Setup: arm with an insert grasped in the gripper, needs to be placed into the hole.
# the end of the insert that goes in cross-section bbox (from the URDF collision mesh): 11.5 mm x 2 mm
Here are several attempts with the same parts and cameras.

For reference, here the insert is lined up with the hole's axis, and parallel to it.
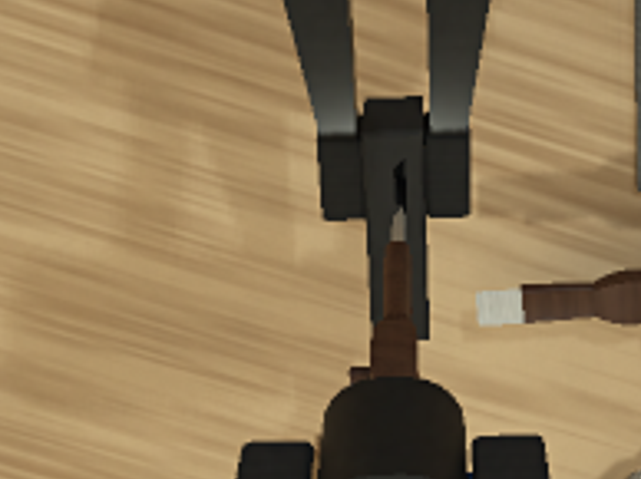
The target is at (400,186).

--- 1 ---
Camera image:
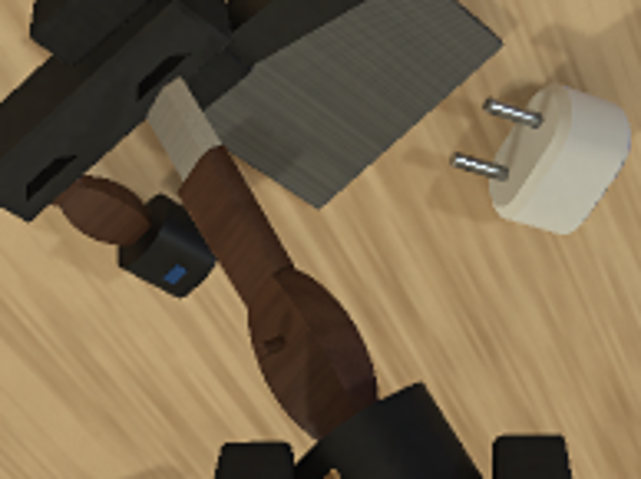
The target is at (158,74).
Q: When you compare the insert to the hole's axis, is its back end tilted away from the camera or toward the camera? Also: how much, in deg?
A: away, 25 deg
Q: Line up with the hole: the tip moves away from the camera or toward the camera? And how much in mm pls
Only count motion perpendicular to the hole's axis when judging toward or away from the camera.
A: 0.0 mm
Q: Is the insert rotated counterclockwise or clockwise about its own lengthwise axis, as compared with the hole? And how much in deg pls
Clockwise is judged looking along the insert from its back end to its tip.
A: counterclockwise, 25 deg
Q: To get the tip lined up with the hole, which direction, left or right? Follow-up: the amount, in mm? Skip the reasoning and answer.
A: right, 0.1 mm
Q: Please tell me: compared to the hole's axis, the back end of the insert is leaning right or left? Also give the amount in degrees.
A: right, 23 deg
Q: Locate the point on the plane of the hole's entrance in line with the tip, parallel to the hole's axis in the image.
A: (157,74)

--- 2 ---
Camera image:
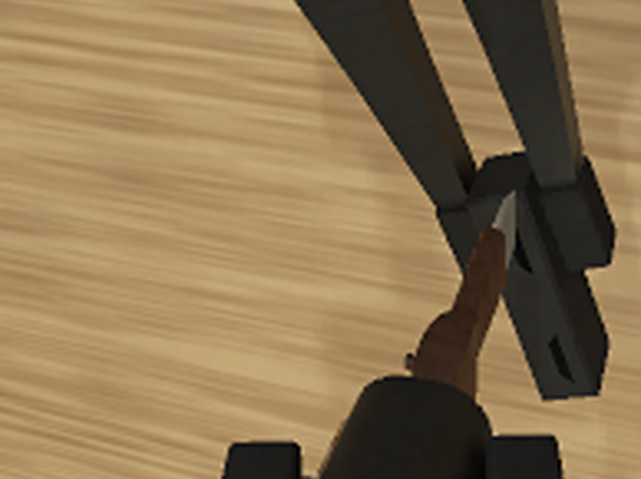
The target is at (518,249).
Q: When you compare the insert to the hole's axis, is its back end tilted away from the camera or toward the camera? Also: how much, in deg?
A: 0 deg
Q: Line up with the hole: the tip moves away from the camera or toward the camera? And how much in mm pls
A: away, 12.9 mm
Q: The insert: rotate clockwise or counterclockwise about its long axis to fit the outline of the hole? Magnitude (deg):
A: counterclockwise, 18 deg
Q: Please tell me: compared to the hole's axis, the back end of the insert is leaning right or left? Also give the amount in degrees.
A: 0 deg
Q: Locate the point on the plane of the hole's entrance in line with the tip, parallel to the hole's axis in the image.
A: (520,187)

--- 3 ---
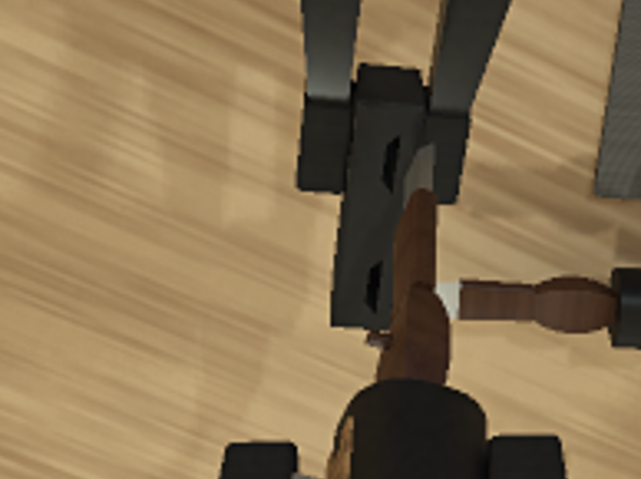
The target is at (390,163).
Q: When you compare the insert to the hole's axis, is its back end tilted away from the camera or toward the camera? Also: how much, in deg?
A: away, 12 deg
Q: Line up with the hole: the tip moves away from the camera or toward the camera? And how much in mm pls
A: away, 1.2 mm
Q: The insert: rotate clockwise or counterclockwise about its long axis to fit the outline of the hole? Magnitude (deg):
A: counterclockwise, 12 deg
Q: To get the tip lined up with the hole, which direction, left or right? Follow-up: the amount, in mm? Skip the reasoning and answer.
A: left, 4.6 mm
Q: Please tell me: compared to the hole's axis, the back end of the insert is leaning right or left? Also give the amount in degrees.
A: left, 4 deg
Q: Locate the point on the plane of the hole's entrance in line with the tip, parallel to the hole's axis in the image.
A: (416,155)

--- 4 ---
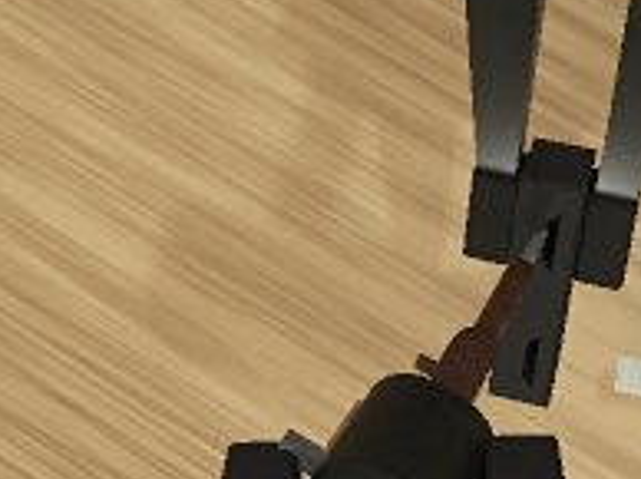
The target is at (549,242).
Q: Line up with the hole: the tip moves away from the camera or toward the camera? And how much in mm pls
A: toward, 1.0 mm
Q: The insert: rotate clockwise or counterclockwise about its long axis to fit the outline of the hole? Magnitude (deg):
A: counterclockwise, 14 deg
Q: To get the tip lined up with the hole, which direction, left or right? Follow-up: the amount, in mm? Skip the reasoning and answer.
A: right, 2.4 mm
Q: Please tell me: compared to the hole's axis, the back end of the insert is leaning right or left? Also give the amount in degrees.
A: left, 7 deg
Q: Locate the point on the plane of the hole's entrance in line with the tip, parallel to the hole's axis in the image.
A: (535,242)

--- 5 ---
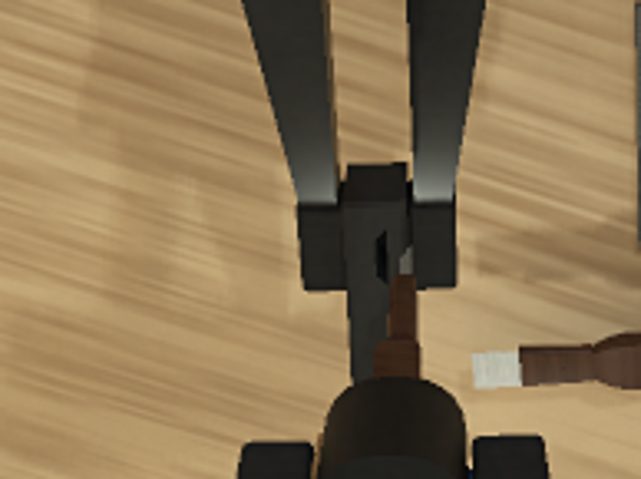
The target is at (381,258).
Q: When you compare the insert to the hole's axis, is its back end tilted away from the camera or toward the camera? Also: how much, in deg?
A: toward, 6 deg
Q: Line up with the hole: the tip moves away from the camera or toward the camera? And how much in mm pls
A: away, 0.6 mm
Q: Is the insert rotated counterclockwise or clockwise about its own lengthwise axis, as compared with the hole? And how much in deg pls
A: 0 deg
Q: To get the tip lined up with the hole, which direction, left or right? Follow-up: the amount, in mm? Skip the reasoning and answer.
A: left, 4.8 mm
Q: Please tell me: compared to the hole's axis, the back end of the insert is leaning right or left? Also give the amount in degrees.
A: 0 deg
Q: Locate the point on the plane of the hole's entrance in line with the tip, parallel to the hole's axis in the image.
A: (407,257)

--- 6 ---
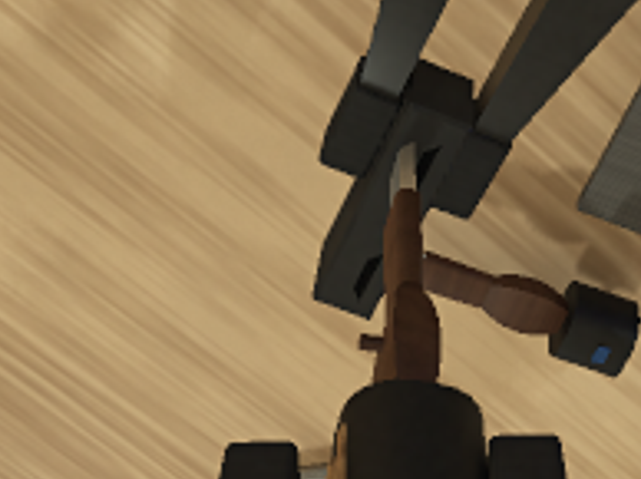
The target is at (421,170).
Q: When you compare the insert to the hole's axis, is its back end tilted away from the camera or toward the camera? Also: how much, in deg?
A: away, 6 deg
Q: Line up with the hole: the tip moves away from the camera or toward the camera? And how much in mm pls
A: away, 1.1 mm
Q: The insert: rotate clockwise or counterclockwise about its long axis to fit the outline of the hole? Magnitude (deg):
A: clockwise, 10 deg
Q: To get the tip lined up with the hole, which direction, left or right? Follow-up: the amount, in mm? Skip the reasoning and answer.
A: right, 3.7 mm
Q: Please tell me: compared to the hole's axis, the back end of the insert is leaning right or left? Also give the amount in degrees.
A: right, 5 deg
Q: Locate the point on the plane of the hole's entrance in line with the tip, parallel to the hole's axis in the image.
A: (400,162)
